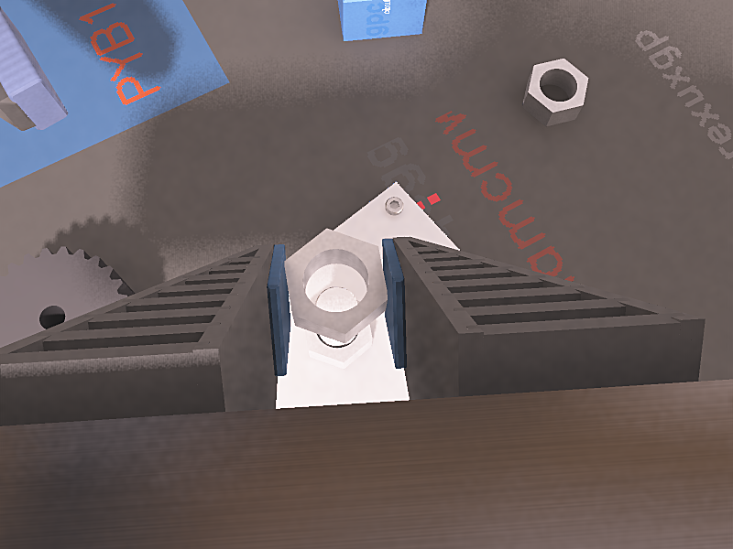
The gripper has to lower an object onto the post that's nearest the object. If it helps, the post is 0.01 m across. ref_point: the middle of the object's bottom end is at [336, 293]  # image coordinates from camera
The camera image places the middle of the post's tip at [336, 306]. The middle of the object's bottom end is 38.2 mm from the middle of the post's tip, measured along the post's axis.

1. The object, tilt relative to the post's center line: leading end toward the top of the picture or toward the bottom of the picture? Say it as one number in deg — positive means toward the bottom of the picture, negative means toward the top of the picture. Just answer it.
-1.8
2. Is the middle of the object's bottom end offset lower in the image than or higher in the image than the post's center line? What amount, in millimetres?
lower, 8 mm
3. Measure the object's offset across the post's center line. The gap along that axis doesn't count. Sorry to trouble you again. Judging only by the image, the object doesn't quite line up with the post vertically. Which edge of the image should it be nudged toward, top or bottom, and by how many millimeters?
Top, 8 mm
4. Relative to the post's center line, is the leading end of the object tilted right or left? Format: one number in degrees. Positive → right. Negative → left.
-0.3
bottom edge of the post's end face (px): [336, 327]
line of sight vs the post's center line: 15.8°
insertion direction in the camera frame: [-0.02, 0.32, 0.95]
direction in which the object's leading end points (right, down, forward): [-0.03, 0.29, 0.96]
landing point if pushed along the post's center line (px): [338, 342]
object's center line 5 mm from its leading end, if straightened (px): [335, 284]
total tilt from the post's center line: 1.9°
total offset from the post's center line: 8 mm
